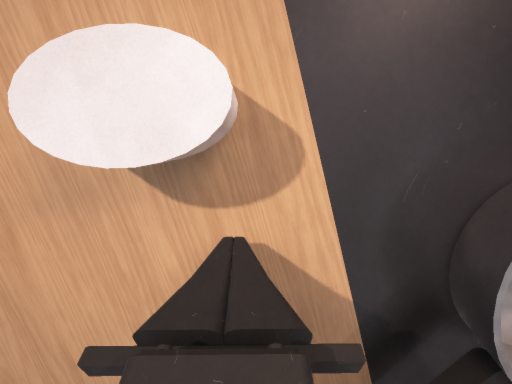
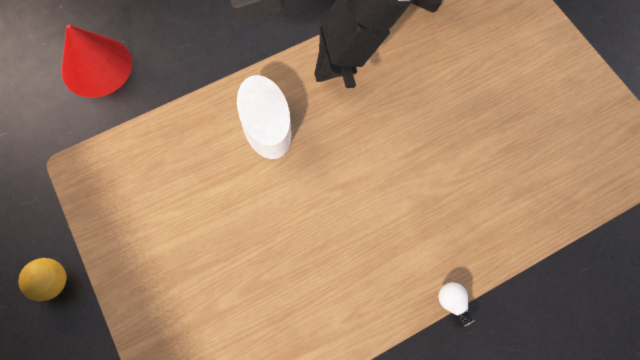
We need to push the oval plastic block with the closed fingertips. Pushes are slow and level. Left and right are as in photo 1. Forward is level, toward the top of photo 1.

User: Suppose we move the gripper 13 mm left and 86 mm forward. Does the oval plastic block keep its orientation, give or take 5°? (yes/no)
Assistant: no
